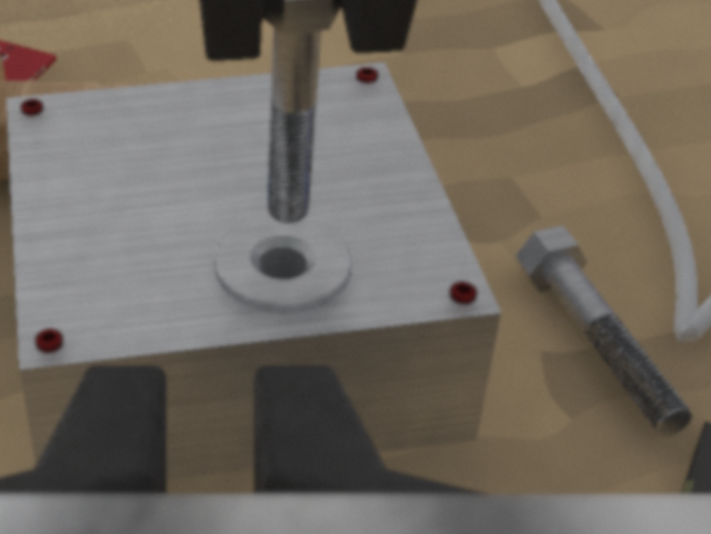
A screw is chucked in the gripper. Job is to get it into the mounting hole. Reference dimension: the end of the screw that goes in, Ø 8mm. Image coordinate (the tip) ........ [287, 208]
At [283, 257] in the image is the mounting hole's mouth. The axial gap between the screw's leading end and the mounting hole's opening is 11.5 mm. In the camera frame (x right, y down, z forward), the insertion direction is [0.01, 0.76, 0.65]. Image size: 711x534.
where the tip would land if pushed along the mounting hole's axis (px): [286, 255]
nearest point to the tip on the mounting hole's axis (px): [284, 210]
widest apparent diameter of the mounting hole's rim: 49 px
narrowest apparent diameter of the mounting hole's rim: 33 px
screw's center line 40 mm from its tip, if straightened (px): [294, 19]
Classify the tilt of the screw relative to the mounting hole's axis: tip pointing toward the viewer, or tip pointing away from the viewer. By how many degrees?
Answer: away, 9 degrees
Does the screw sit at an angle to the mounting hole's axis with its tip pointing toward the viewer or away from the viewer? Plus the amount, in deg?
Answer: away, 9 degrees
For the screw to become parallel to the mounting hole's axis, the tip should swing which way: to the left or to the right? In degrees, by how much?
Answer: right, 1 degree
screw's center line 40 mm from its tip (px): [296, 41]
